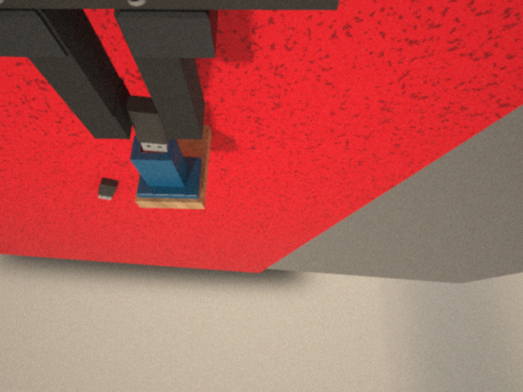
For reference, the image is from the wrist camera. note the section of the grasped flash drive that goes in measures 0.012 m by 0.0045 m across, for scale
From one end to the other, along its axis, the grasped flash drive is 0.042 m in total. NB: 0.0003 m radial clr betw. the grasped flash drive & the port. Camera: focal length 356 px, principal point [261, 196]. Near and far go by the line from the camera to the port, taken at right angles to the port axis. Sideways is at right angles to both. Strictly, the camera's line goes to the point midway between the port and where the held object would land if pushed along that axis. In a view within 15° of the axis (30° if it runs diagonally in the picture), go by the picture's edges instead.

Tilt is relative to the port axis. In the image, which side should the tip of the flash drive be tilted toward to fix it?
Right

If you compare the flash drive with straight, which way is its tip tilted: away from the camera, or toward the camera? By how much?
Away from the camera, 11 degrees

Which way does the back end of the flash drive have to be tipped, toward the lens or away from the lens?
Away from the lens

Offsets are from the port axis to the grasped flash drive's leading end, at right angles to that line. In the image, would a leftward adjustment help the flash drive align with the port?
Yes

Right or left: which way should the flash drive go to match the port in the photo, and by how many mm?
Left, 2 mm

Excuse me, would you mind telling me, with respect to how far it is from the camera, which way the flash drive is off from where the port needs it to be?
Too near the camera
